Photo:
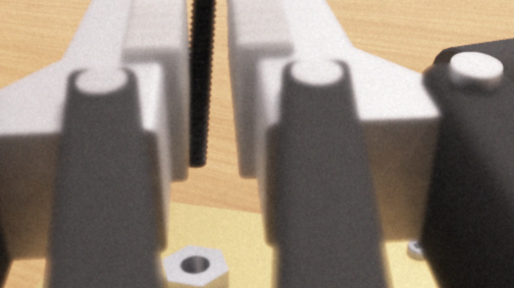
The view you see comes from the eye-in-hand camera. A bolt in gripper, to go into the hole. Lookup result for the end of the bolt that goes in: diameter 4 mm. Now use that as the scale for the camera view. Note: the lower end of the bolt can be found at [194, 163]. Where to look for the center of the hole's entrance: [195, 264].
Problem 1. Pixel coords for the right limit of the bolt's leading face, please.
[206, 163]
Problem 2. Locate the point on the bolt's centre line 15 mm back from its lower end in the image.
[199, 72]
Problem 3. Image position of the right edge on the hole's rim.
[210, 263]
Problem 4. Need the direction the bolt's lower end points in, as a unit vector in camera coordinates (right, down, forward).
[-0.07, 0.96, 0.26]
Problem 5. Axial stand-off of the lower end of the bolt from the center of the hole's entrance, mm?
18.6 mm
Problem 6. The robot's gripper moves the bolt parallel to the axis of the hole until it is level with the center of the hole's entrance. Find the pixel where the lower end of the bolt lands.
[199, 263]
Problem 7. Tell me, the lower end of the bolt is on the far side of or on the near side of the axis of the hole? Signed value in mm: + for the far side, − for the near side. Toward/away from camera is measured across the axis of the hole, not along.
0.2
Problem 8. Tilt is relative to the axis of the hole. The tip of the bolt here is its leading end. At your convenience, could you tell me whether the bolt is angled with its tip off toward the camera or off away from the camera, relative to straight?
Toward
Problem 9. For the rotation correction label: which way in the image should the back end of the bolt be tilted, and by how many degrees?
Left, 6°
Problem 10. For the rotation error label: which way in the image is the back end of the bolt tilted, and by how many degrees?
Right, 6°
